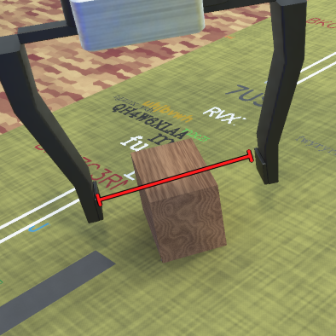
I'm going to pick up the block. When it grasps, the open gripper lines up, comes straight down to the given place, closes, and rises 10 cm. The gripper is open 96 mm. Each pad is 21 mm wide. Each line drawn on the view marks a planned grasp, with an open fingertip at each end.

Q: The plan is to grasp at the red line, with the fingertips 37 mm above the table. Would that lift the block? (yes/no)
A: yes
